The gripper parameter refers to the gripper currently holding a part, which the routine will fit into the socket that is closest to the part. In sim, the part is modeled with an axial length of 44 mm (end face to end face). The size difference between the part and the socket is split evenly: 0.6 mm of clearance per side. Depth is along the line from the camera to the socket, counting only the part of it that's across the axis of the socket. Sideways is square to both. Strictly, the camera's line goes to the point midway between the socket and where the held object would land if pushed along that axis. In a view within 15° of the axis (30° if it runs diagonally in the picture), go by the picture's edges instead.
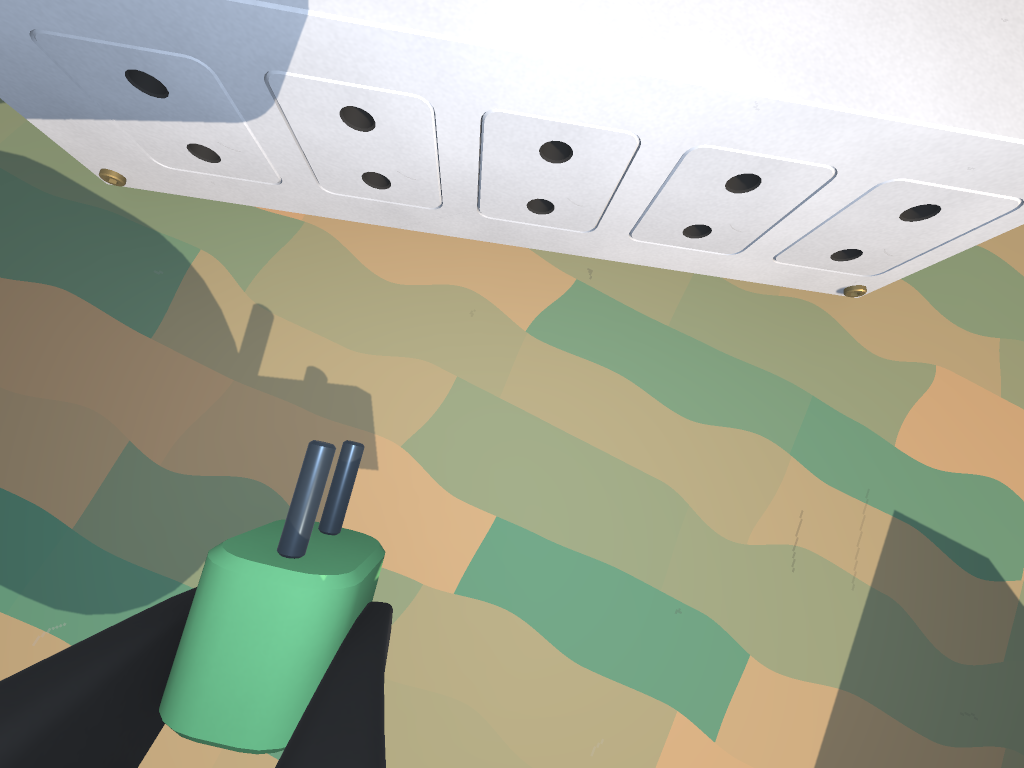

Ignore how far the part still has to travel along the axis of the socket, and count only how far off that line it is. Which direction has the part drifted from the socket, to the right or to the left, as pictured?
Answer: It has drifted to the right.

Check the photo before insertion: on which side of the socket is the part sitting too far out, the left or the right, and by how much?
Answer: The right, 4.9 mm

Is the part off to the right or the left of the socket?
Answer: It's off to the right.

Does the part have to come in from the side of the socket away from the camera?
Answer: Yes

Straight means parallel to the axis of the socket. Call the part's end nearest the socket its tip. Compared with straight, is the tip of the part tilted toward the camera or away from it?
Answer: The tip is tilted 6.0° toward the camera.

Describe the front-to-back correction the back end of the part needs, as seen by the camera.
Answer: Leaning toward the camera

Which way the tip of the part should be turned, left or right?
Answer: It should be turned to the left.

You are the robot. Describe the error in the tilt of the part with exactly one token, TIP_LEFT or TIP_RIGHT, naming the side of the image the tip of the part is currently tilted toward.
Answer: TIP_RIGHT

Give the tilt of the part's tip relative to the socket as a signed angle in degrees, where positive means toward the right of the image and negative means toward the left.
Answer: +5.5°
